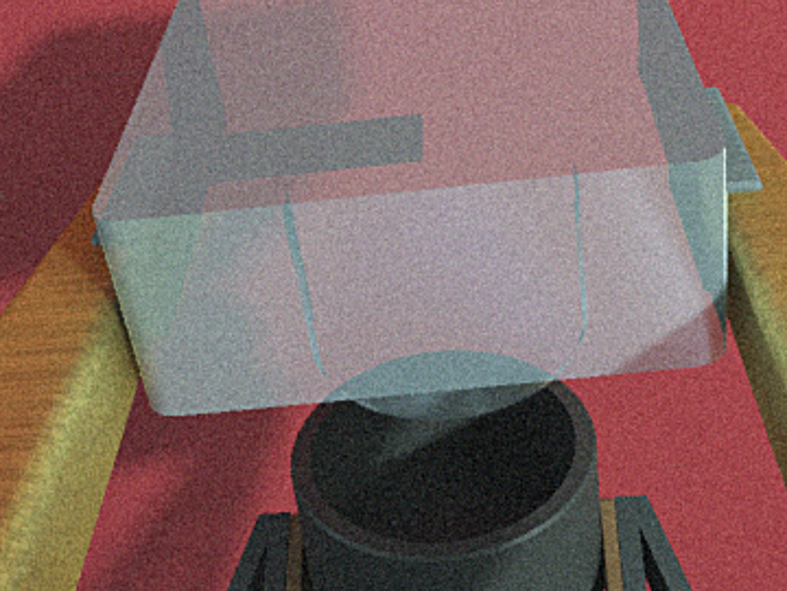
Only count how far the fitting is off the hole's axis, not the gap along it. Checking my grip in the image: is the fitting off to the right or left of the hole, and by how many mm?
Right, 2.3 mm
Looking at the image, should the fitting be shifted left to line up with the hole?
Yes
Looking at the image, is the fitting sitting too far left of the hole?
No
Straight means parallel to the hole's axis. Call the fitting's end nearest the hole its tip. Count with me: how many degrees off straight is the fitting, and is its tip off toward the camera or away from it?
1.6 degrees, away from the camera.
